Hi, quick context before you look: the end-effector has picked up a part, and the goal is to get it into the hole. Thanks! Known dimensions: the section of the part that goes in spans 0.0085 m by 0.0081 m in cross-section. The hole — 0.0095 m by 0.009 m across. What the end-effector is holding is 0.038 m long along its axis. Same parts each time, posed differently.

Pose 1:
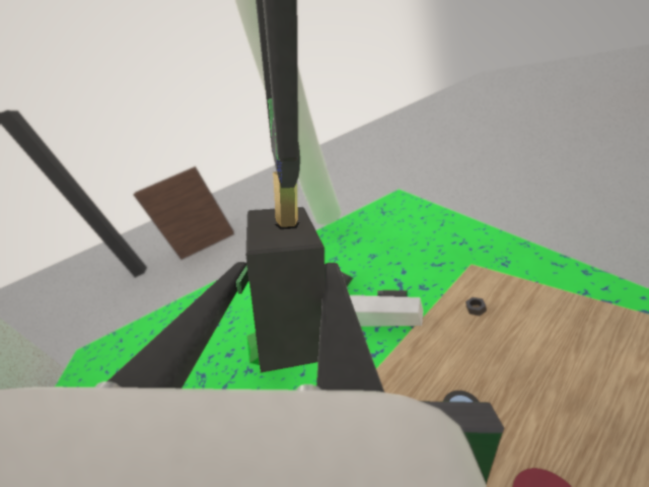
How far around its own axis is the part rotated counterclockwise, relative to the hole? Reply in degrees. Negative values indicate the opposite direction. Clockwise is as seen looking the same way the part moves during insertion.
0
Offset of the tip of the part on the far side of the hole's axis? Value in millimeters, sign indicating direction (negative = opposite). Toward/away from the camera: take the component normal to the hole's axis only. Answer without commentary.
0
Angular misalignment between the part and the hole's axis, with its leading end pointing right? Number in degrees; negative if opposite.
-1
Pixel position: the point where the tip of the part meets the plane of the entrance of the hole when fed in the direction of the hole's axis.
(287, 225)
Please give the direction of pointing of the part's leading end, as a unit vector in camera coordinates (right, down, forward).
[-0.04, 0.85, 0.53]
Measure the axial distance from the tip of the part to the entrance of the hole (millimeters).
1

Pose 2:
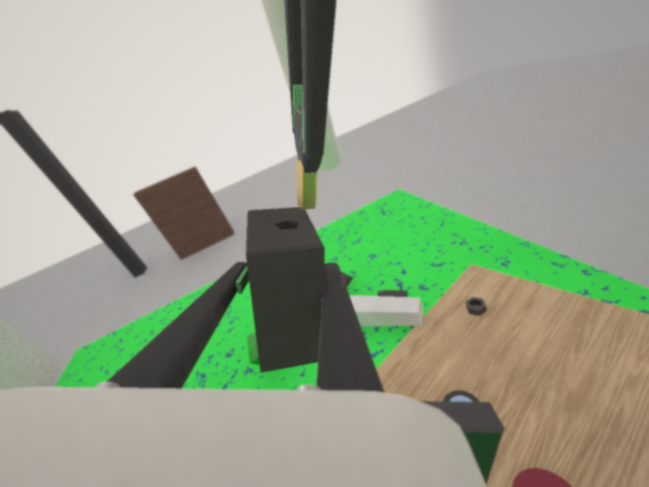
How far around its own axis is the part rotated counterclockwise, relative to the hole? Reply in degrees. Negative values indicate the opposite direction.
0
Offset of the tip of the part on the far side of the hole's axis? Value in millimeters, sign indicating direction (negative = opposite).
11
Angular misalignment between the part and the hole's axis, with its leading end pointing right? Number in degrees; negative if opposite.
-1
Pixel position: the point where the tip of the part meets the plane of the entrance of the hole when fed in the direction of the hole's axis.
(307, 214)
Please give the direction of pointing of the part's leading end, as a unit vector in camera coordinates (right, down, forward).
[-0.04, 0.85, 0.53]
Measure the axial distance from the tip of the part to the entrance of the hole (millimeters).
4

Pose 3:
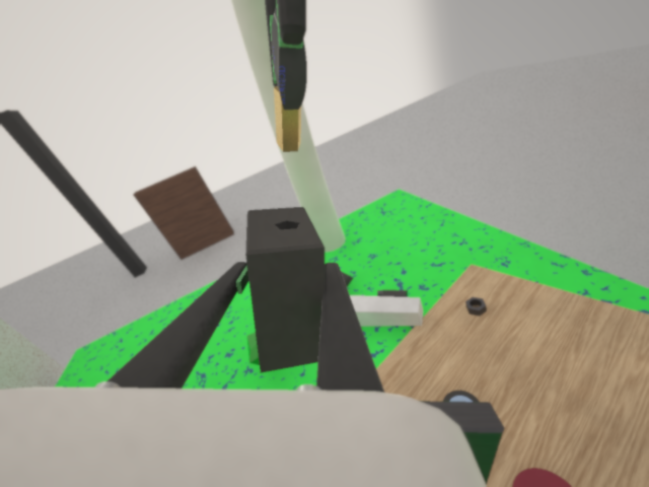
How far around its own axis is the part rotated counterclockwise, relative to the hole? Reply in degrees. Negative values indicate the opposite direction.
0
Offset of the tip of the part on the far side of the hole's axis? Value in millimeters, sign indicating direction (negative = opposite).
3
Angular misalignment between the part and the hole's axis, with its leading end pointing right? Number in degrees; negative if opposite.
-1
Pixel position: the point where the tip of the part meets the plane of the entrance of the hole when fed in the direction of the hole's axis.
(292, 222)
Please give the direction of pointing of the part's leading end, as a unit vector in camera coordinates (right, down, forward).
[-0.09, 0.63, 0.77]
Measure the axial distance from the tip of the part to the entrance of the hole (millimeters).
29

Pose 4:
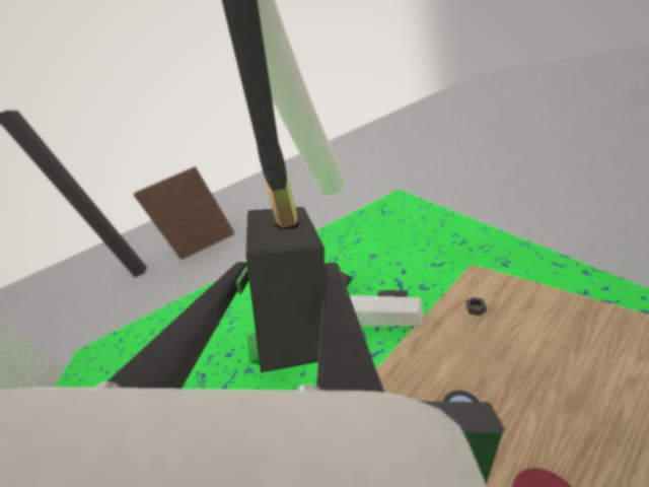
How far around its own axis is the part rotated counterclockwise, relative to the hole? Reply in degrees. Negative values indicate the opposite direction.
0
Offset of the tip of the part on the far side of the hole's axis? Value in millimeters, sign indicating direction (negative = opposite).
0
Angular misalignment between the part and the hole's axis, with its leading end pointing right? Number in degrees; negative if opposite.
10
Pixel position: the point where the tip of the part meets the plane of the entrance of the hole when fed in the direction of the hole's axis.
(287, 224)
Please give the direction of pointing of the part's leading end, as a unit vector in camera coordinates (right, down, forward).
[0.14, 0.81, 0.57]
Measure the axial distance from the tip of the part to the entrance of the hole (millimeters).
1

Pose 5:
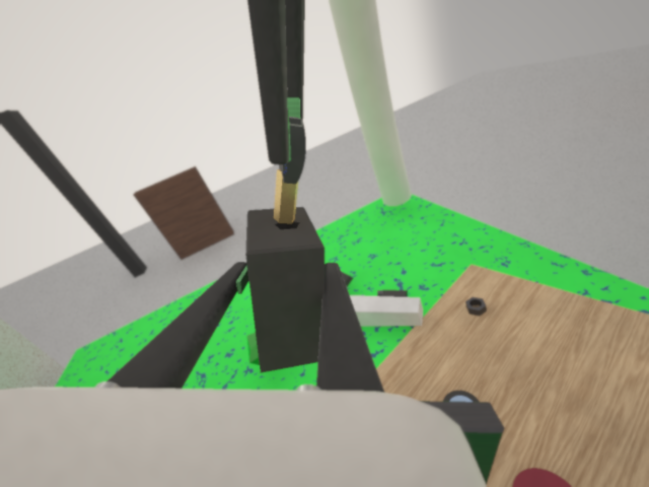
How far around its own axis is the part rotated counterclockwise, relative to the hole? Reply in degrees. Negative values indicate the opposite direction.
0
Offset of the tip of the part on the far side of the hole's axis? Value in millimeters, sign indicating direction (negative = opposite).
4
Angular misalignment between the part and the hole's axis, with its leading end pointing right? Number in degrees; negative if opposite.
-8
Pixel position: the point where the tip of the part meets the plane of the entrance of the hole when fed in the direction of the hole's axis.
(284, 221)
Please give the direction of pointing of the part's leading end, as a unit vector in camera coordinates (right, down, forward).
[-0.14, 0.90, 0.41]
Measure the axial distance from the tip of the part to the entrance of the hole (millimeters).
1

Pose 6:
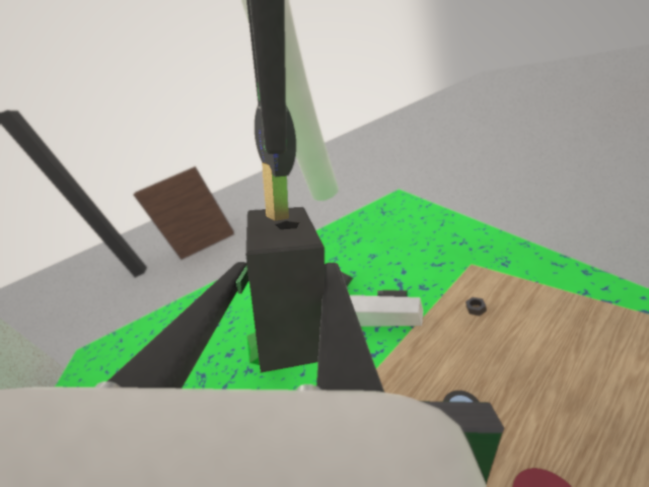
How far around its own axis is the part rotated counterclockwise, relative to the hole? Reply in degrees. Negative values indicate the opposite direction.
13
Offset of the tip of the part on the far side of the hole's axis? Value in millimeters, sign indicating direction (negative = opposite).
-4
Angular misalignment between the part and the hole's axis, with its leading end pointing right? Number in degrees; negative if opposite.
0
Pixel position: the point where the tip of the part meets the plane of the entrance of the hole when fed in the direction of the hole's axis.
(279, 229)
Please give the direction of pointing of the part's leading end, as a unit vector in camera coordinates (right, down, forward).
[-0.02, 0.88, 0.47]
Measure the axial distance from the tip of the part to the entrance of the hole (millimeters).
5

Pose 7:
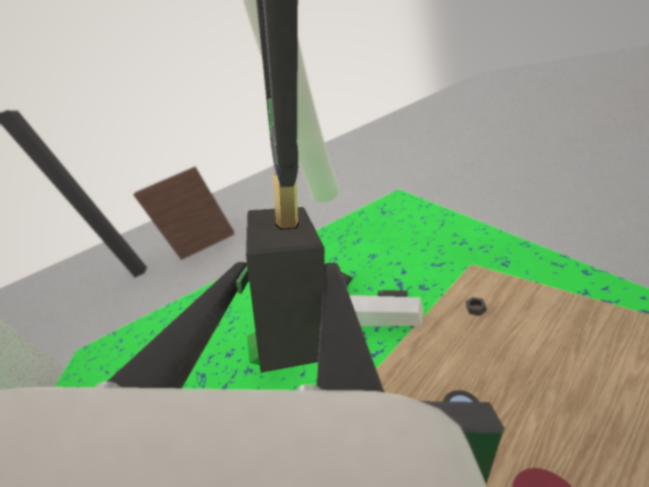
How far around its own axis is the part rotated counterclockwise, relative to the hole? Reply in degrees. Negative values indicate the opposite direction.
0
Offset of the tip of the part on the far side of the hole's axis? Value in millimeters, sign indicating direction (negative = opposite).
0
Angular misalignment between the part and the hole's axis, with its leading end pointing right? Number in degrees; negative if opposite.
0
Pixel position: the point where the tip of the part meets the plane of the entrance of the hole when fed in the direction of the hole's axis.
(287, 224)
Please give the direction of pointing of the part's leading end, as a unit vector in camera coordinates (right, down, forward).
[-0.01, 0.90, 0.43]
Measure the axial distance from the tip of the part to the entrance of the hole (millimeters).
0

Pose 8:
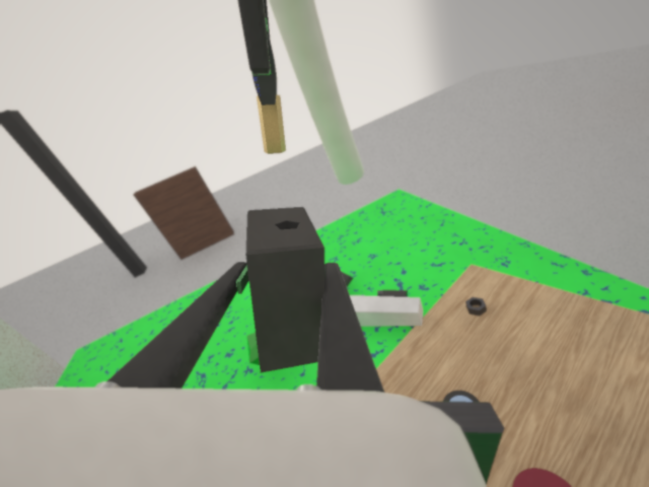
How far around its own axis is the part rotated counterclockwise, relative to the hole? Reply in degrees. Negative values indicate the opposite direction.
-6
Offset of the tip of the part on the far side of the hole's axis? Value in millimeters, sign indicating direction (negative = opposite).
11
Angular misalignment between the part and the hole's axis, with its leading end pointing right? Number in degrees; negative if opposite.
3
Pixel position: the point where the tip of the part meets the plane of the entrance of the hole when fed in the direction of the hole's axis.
(279, 215)
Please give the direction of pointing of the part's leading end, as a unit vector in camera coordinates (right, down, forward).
[0.05, 0.90, 0.44]
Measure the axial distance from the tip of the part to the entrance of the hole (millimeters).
26
